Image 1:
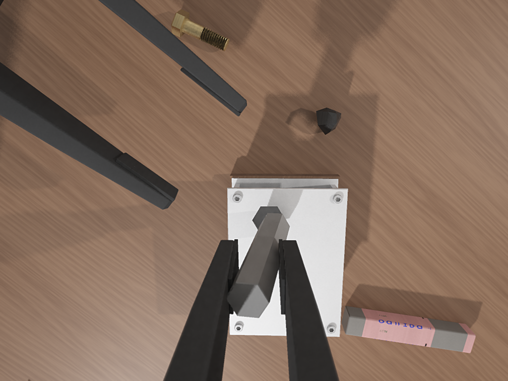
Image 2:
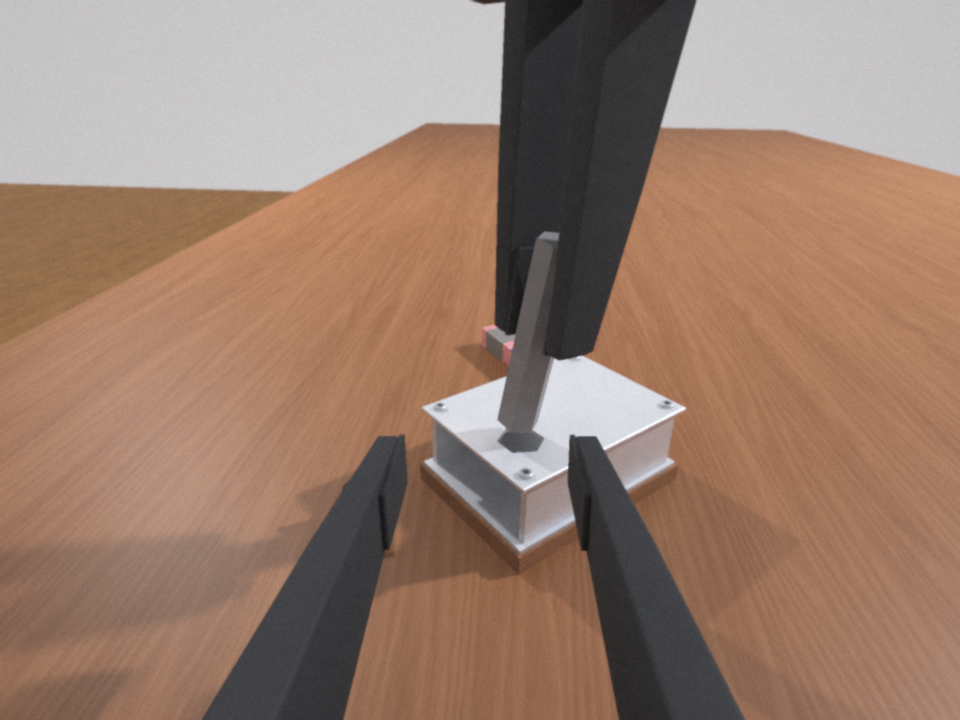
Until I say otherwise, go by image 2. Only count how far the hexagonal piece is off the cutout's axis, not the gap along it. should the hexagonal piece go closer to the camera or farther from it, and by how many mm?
closer to the camera, 3 mm

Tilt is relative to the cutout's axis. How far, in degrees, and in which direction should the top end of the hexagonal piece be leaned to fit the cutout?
9° to the left

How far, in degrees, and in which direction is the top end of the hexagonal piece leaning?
9° to the right

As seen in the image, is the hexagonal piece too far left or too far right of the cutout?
Too far left

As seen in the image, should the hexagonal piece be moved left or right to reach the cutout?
Right

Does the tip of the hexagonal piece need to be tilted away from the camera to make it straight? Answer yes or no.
no
